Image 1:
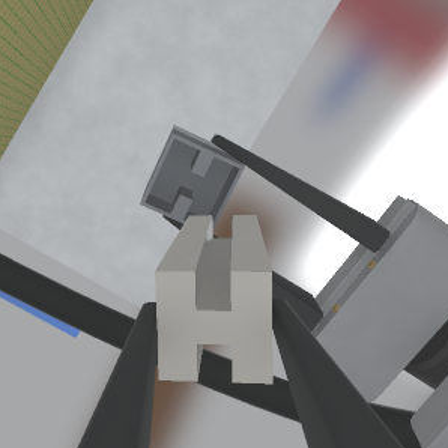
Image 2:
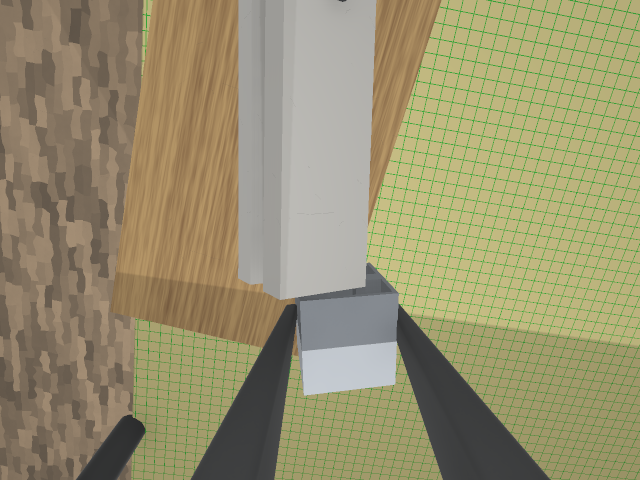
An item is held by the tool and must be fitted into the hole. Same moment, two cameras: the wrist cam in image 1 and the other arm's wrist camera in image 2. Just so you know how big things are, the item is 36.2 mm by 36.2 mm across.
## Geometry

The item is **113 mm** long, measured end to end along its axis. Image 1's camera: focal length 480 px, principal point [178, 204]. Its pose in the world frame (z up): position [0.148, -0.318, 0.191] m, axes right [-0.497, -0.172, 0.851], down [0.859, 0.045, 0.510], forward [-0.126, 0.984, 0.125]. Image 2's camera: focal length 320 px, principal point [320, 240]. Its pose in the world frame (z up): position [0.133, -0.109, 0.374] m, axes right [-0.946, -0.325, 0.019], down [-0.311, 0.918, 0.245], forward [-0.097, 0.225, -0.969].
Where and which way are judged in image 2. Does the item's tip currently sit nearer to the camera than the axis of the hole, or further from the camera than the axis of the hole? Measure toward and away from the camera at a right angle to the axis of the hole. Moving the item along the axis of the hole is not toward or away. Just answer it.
nearer
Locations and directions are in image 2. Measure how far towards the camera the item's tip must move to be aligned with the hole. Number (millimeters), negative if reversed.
-31.7
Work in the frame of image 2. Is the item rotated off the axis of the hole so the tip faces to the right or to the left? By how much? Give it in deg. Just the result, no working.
left, 3°
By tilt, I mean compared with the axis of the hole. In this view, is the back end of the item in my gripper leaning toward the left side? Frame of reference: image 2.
No
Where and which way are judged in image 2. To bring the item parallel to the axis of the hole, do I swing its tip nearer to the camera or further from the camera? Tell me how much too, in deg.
further, 9°
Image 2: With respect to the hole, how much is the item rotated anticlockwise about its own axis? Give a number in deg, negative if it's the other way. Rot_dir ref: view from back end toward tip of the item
27
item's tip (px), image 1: [223, 248]
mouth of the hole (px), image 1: [191, 185]
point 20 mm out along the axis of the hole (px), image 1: [192, 194]
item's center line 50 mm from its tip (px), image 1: [220, 273]
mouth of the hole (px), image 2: [340, 279]
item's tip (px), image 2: [299, 282]
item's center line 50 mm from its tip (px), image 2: [302, 152]
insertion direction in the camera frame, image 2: [0.02, 0.97, 0.25]
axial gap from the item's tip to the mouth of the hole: 11.3 mm
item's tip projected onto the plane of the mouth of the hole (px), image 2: [300, 308]
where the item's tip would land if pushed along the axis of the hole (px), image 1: [221, 241]
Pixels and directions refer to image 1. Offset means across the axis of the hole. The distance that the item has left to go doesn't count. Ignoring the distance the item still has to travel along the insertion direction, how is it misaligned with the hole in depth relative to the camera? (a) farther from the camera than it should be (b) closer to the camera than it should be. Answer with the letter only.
a
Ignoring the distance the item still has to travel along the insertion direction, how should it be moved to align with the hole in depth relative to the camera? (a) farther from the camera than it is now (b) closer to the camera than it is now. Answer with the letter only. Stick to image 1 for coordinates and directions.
b
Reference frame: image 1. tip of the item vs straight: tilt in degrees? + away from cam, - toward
+8°
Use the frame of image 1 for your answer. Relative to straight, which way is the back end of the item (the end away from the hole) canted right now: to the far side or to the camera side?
Camera side
